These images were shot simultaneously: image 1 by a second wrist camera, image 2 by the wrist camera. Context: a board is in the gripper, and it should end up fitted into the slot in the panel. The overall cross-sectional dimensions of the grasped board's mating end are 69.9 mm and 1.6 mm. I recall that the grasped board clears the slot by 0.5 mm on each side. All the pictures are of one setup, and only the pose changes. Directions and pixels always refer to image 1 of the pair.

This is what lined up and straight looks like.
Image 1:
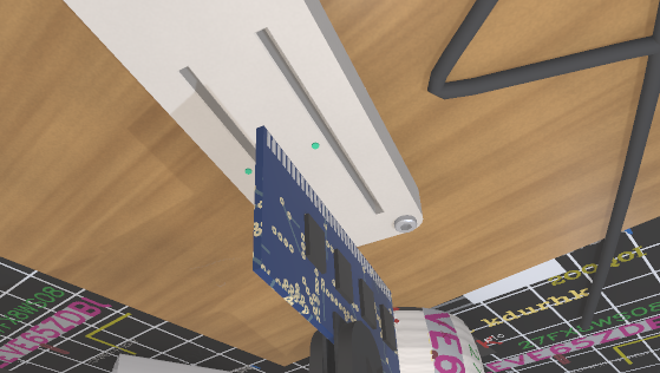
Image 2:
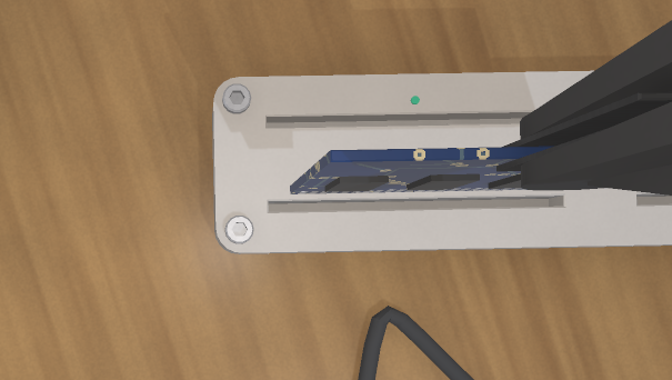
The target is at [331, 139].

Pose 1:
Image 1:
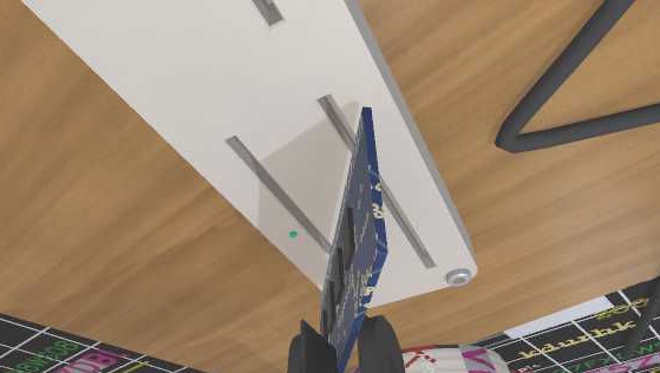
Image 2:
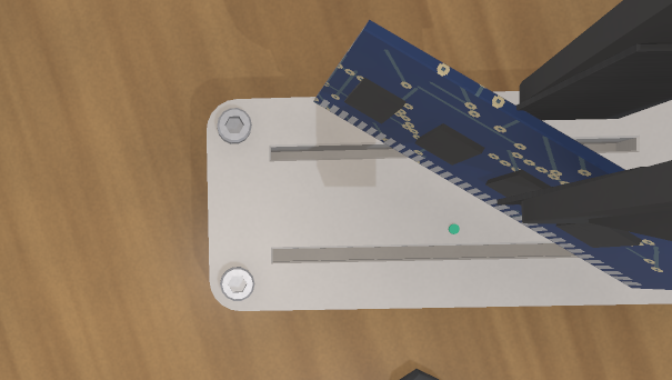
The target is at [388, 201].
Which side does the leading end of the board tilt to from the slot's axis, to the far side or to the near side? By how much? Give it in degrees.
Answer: 1.6 degrees to the far side

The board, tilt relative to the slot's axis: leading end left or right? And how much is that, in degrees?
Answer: 2.1 degrees right

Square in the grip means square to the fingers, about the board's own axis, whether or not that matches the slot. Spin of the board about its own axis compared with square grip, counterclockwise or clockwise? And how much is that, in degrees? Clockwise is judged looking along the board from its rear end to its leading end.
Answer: 31.4 degrees clockwise

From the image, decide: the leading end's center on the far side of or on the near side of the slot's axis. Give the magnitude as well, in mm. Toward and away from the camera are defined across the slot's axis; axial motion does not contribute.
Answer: 0.9 mm to the far side

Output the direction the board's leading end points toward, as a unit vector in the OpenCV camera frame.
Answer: [0.00, -0.86, 0.52]

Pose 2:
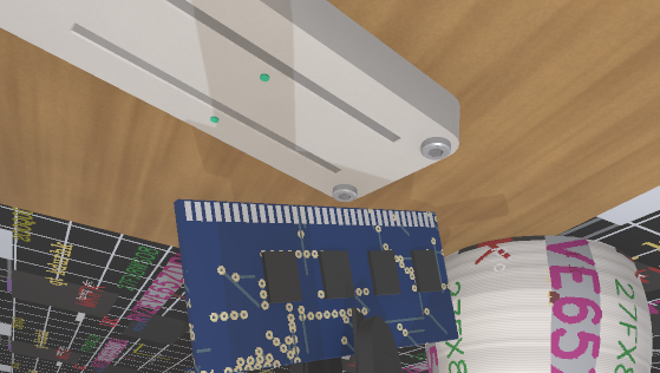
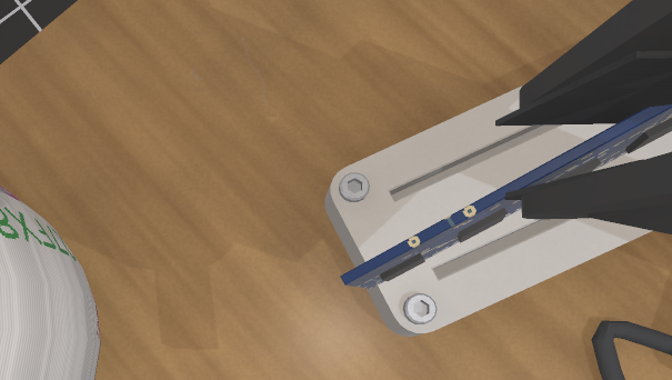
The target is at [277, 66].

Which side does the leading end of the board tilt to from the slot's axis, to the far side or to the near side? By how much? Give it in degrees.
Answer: 12.8 degrees to the near side

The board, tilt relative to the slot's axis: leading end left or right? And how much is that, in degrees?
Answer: 15.3 degrees left

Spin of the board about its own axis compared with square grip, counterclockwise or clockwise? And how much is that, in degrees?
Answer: 28.6 degrees counterclockwise

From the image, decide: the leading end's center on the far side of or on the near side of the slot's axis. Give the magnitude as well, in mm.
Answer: 15.2 mm to the far side

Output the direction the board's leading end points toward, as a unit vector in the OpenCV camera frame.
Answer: [-0.14, -0.98, 0.13]

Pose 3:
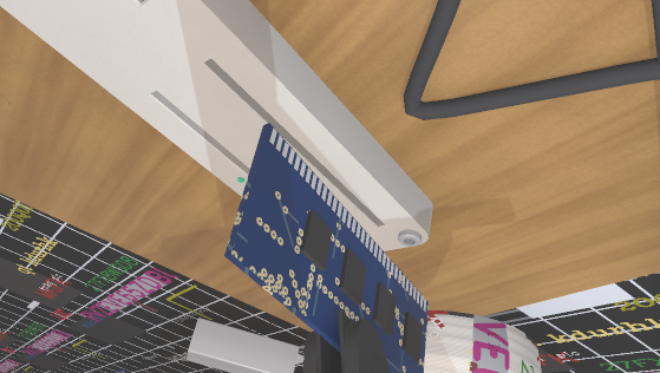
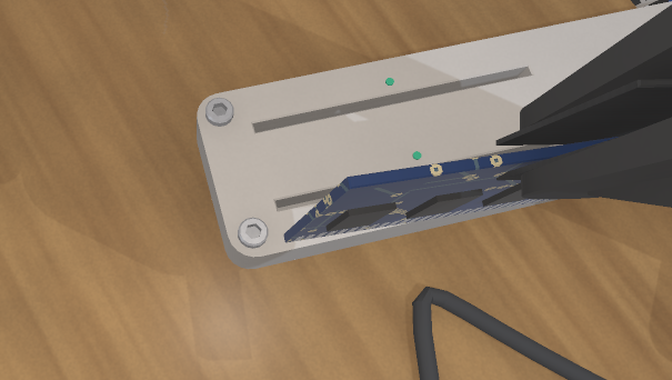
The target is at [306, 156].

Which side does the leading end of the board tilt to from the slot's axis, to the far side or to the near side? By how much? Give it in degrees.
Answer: 6.9 degrees to the far side

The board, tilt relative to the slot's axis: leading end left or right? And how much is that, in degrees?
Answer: 1.6 degrees left

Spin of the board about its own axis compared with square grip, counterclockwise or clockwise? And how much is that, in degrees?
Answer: 8.3 degrees counterclockwise

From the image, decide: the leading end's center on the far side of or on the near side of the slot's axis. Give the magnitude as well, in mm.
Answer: 6.3 mm to the near side

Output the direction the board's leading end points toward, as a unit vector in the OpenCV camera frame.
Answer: [0.19, -0.84, 0.51]

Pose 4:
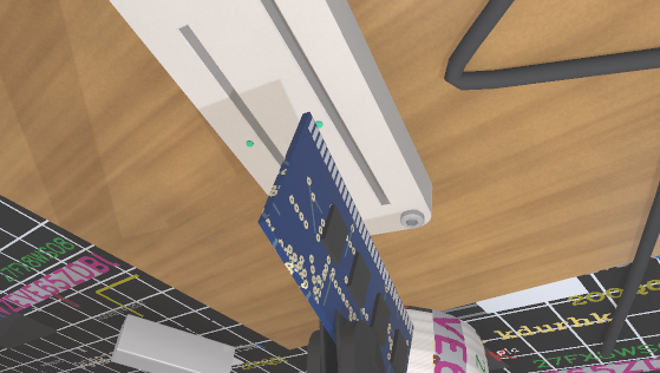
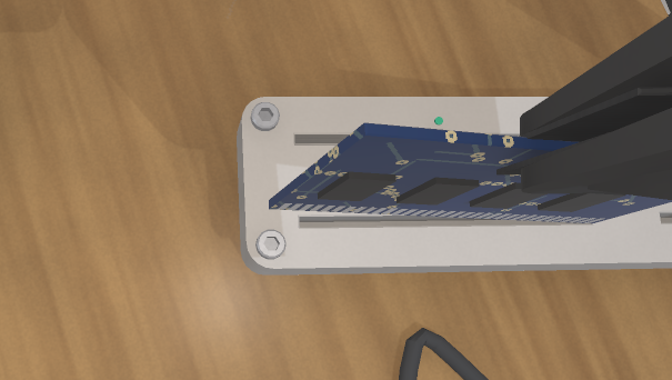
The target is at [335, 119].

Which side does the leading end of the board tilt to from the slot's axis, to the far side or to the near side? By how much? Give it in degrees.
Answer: 9.4 degrees to the far side

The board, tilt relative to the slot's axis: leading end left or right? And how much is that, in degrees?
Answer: 6.3 degrees right

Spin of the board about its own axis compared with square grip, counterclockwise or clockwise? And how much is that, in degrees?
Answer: 2.0 degrees clockwise

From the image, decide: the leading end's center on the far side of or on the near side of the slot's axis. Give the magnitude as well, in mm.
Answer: 10.5 mm to the far side

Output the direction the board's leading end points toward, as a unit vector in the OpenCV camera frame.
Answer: [0.26, -0.75, 0.60]
